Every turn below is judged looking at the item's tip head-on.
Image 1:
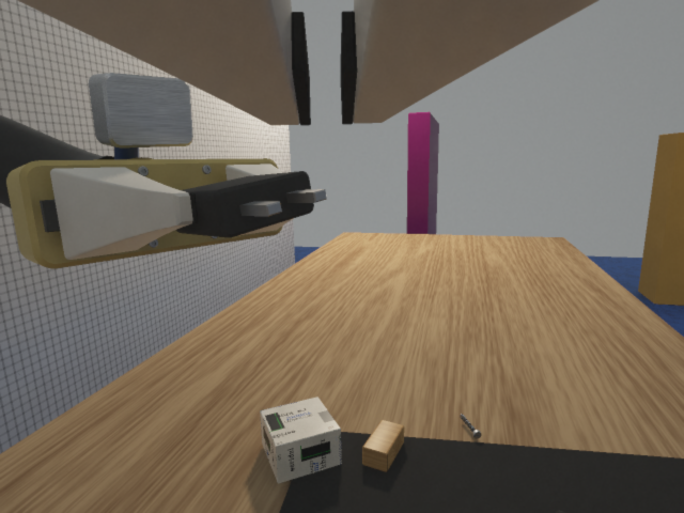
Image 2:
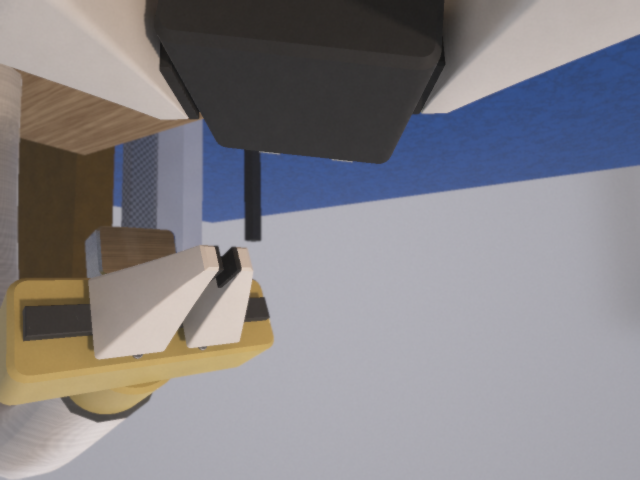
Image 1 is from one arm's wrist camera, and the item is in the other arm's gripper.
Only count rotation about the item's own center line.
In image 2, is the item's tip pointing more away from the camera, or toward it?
Away

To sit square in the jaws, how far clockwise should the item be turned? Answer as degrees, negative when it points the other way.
8.1
